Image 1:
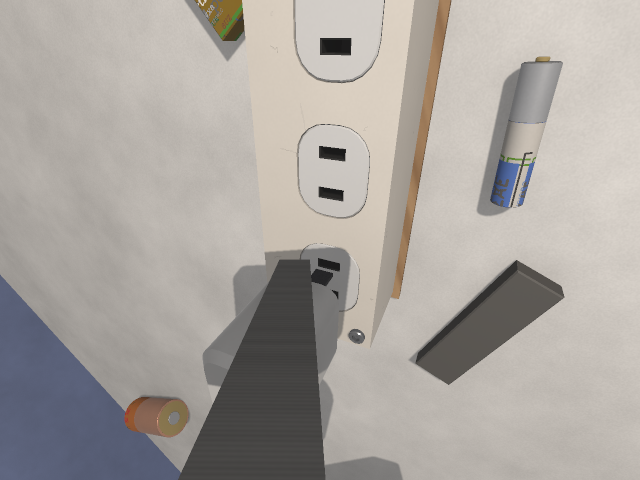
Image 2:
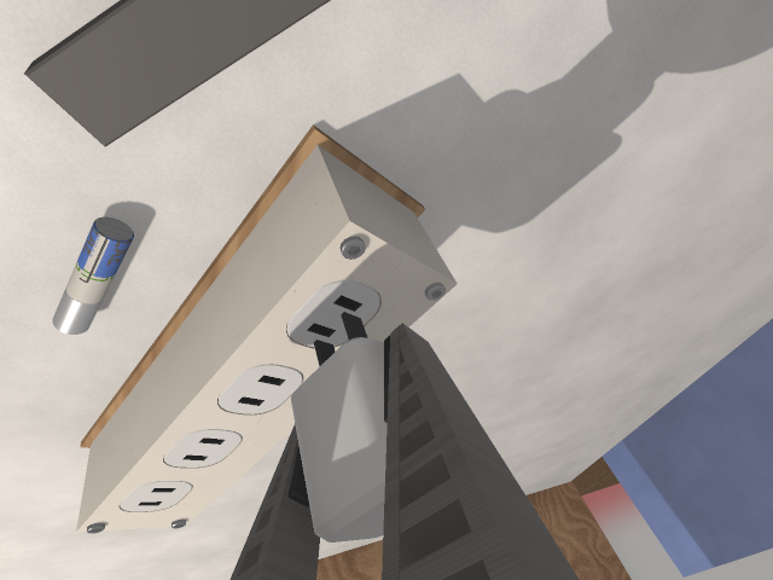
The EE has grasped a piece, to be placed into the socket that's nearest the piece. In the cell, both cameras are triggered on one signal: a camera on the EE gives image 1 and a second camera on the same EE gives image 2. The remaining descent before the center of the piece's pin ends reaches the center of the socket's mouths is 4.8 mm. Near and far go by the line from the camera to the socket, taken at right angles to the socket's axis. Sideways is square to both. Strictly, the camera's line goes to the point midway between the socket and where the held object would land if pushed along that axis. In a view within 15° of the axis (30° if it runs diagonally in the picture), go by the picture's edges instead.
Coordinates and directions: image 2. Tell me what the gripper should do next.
It's lined up and straight, so push it straight in.
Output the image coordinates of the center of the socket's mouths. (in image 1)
[328, 279]
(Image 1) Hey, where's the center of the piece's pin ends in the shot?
[324, 286]
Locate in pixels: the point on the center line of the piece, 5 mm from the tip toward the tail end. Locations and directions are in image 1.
[318, 294]
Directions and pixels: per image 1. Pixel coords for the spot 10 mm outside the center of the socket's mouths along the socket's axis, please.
[317, 295]
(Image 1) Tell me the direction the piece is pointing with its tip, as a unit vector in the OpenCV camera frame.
[0.41, -0.48, 0.78]
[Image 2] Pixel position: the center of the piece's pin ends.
[336, 329]
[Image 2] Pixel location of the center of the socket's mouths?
[334, 317]
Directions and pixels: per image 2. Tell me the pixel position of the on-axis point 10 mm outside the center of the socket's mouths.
[342, 343]
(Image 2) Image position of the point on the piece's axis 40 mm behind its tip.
[376, 463]
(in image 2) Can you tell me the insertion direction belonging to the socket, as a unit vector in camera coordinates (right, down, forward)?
[-0.30, -0.71, 0.64]
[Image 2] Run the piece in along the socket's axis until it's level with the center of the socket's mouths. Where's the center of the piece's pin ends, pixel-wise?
[333, 317]
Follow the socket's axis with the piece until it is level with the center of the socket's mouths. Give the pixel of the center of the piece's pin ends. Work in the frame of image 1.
[329, 279]
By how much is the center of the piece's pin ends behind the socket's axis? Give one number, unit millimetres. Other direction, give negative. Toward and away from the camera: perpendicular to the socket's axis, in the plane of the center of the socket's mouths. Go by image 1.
0
